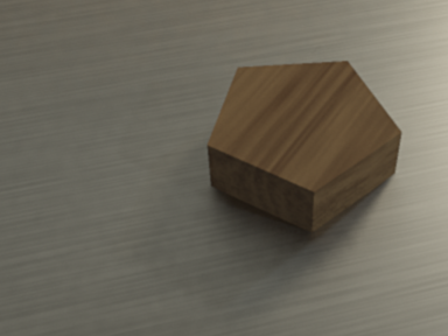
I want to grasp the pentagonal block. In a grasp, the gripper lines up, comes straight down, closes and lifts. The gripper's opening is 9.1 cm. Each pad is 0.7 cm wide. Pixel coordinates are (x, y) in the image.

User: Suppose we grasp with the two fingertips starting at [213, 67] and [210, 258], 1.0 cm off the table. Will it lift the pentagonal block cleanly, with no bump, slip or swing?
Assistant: No.
